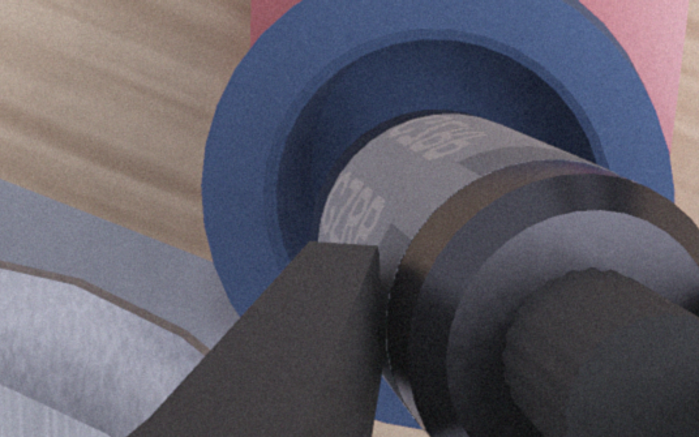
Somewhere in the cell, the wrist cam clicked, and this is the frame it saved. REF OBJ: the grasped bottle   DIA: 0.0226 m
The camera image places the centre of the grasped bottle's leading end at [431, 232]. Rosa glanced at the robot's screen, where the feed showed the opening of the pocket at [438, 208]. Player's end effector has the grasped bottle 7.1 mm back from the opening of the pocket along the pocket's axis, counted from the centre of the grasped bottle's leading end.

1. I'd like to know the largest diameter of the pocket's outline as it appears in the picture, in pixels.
332 px
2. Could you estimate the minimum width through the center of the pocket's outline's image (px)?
319 px
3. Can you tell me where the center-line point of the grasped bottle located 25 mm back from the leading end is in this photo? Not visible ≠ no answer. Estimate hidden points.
[512, 295]
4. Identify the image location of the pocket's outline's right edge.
[602, 208]
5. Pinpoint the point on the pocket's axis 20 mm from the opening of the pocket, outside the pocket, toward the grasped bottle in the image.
[416, 255]
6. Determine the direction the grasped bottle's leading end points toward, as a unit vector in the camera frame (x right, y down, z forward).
[-0.34, -0.29, 0.89]
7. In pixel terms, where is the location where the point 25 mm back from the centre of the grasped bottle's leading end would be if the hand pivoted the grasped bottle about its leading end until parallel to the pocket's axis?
[398, 302]
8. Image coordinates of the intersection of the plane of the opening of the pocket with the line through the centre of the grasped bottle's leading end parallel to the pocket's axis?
[438, 217]
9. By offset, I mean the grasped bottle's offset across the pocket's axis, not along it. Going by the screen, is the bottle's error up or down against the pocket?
The error is down on the screen.
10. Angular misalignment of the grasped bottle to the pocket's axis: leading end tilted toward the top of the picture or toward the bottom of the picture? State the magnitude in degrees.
0 degrees
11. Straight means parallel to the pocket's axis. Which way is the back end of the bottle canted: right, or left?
It's canted right.
